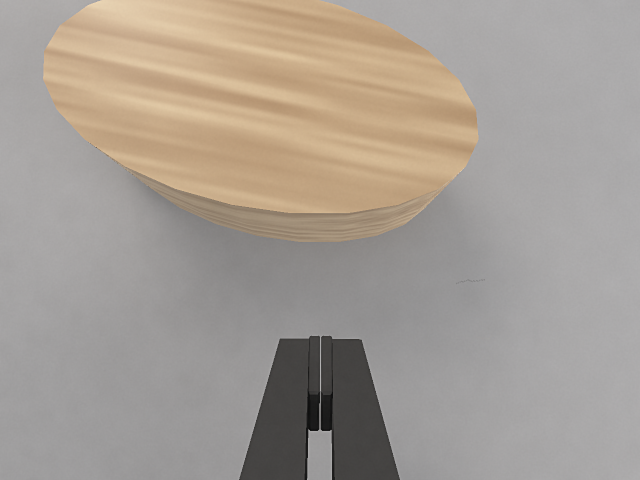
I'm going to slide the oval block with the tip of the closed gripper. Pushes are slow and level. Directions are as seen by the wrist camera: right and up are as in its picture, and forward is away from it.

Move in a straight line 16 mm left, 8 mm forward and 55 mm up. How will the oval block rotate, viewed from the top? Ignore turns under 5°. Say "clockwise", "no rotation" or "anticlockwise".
no rotation
